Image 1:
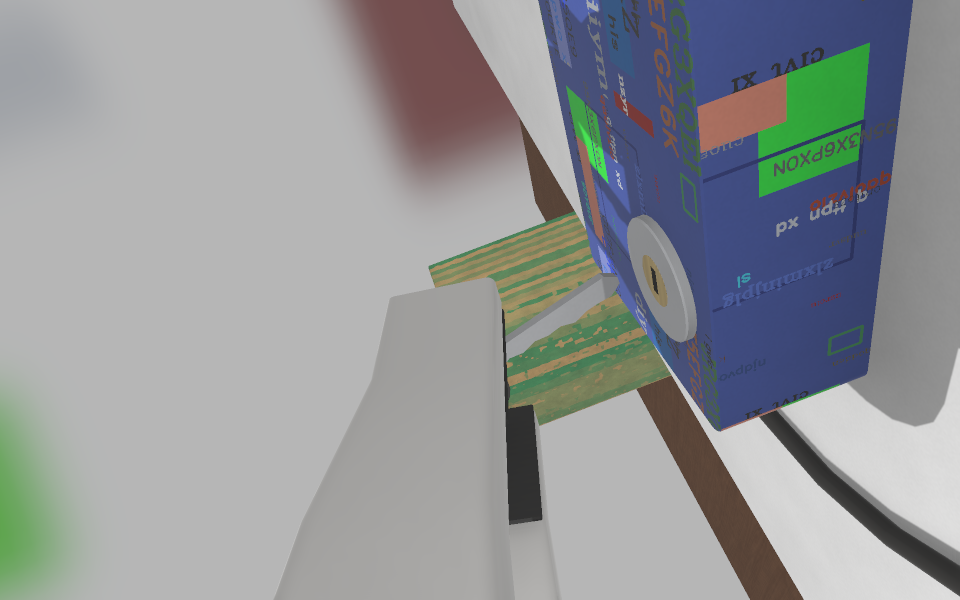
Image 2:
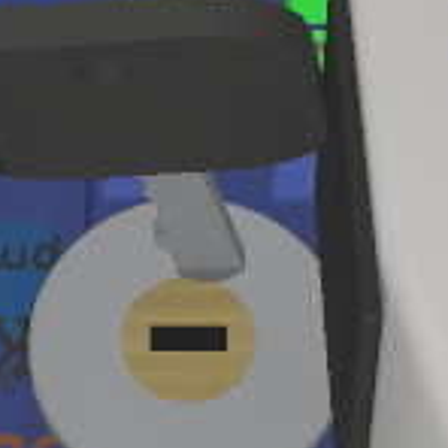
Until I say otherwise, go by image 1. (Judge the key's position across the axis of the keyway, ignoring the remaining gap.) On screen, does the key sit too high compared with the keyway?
Yes
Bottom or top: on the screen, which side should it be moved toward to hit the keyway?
bottom
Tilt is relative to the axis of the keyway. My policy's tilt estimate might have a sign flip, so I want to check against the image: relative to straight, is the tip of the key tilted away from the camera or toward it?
The tip is tilted away from the camera.
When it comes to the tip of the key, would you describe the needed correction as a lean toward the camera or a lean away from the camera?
Toward
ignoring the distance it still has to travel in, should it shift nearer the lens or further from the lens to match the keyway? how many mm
nearer the lens, 1 mm
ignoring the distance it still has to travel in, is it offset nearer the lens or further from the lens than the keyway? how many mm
further from the lens, 1 mm
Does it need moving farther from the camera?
No.
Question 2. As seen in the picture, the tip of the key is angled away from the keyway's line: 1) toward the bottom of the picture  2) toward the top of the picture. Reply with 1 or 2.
2
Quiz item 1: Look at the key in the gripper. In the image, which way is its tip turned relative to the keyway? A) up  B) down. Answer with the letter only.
A
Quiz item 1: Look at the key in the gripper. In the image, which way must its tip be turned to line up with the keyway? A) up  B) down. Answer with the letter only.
B
